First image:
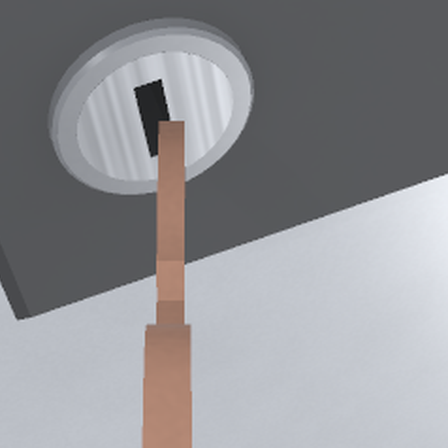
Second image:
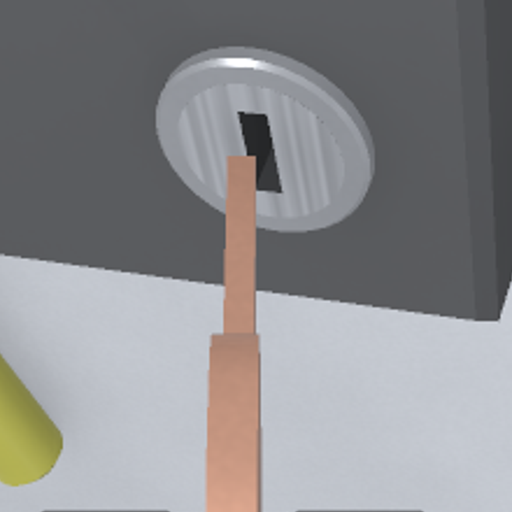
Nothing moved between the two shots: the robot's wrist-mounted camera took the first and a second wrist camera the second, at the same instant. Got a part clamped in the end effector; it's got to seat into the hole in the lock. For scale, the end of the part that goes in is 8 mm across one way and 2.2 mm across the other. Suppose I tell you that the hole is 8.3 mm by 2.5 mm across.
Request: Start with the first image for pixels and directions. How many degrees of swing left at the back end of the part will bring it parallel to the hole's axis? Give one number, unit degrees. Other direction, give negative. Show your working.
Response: Tip at (172, 131)
20 mm back along its center line: (170, 326)
If it were straight, that would be at (247, 305)
The difference has a component of 79.0 px left
At about 12.9 px/mm, that's 79.0 / 12.9 = 6.1 mm
Its back end leans asin(6.1 / 20) = 18° that way, so its tip points right
Answer: -18
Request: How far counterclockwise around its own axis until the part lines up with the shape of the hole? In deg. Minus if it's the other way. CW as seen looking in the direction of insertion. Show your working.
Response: Across its tip, its midline runs from (159, 131) to (184, 131)
Matched to the hole, that would run from (159, 132) to (184, 129)
So it's rolled about 8° clockwise
Answer: 8
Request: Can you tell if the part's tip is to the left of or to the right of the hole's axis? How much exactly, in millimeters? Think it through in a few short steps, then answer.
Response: Tip at (172, 131), hole at (155, 119)
Gap along the axis ≈ 1.9 mm
Pushed straight in, it lands at (165, 115)
Its miss has a component of 10.5 px right
Scale that way ≈ 11.67 px/mm
Offset = 10.5 / 11.67 = 0.9 mm
Answer: 0.9 mm right
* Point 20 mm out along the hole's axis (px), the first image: (228, 290)
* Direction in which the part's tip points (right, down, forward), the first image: [0.00, -0.88, 0.48]
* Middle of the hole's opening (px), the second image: (260, 153)
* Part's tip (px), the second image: (242, 169)
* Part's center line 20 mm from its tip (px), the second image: (239, 358)
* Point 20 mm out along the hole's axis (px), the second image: (180, 345)
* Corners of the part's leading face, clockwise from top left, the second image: (228, 157), (256, 157), (256, 181), (229, 181)
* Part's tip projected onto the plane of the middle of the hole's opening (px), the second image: (250, 151)
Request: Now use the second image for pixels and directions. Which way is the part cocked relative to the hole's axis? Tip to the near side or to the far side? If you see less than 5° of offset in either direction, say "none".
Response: Far side
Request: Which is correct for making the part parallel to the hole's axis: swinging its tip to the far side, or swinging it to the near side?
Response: Near side
